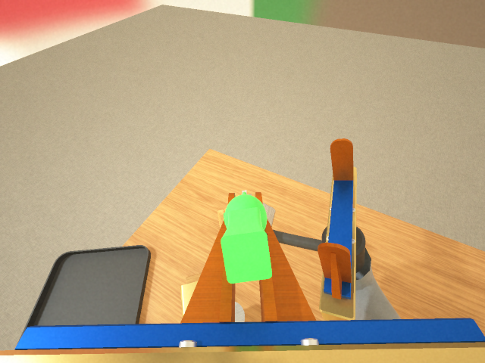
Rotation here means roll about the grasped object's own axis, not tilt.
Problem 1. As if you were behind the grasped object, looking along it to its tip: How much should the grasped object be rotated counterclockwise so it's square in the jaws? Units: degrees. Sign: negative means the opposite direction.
-7
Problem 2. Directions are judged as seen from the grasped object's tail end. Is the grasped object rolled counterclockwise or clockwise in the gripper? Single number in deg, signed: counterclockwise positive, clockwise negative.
+7
